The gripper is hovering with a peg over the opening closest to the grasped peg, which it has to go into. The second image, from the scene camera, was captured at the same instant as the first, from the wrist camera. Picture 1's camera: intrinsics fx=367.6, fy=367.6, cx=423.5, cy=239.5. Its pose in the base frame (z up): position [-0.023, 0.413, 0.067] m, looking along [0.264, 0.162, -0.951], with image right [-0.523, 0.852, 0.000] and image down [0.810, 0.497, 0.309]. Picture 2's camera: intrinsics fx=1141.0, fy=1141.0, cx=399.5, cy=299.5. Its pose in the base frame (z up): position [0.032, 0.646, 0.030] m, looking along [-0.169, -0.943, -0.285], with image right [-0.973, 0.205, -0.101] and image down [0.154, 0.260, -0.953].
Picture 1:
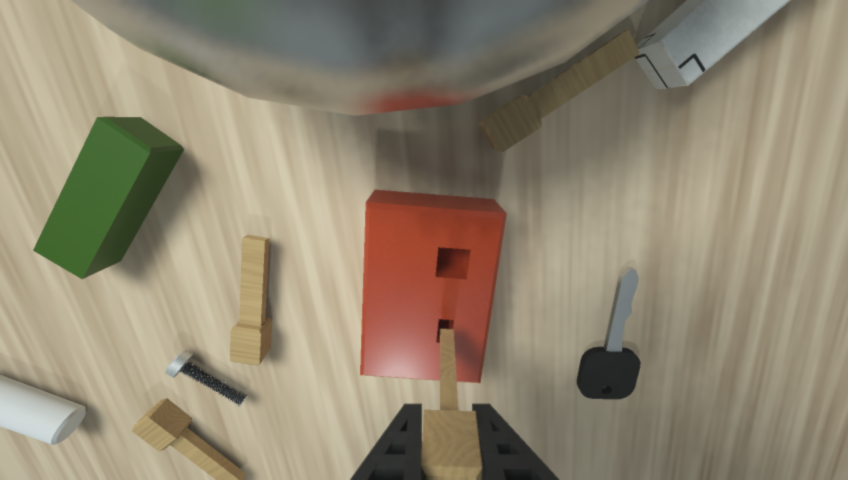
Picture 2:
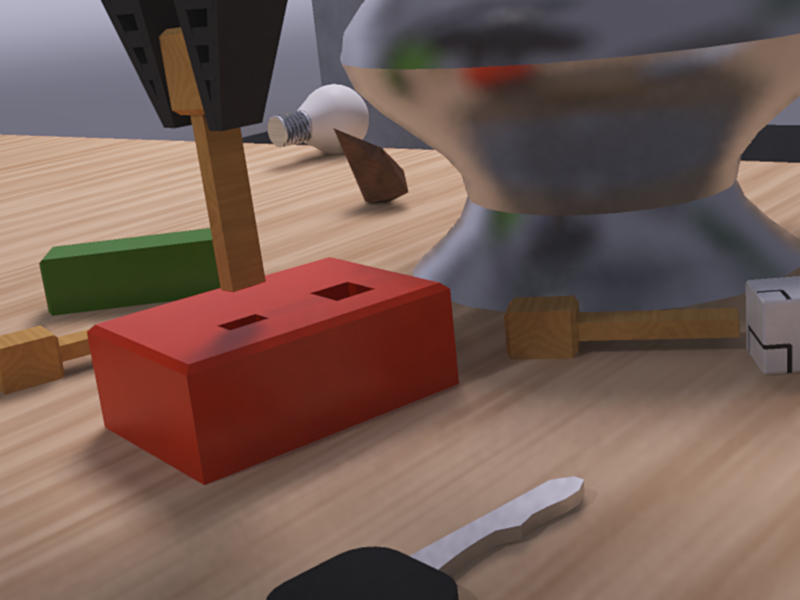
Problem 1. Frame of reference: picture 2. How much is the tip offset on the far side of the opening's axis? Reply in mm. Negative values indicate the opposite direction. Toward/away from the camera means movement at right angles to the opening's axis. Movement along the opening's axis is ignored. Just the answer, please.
1
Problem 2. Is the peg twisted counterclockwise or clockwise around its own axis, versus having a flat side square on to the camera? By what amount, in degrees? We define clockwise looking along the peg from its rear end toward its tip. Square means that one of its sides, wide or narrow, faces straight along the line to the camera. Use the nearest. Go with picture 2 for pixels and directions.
Counterclockwise, 33.4°
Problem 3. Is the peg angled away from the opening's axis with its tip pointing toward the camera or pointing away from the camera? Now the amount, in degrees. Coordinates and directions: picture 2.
Toward, 2.2°
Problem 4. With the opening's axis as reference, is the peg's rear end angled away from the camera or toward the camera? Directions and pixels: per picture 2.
Away
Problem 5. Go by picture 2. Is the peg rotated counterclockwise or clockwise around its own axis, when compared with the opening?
Counterclockwise
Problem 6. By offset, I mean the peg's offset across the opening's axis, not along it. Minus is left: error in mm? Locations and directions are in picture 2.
1 mm
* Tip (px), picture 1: (446, 339)
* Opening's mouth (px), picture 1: (445, 331)
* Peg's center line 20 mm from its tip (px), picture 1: (447, 388)
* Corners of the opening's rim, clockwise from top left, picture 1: (438, 318), (454, 320), (451, 343), (436, 342)
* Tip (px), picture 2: (243, 286)
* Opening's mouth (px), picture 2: (243, 322)
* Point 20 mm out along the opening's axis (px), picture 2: (226, 212)
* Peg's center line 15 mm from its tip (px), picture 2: (229, 203)
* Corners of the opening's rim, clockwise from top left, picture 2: (216, 325), (255, 313), (269, 318), (229, 330)
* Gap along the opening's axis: 6 mm
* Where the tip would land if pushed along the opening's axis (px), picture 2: (248, 320)
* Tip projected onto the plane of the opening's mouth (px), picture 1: (445, 328)
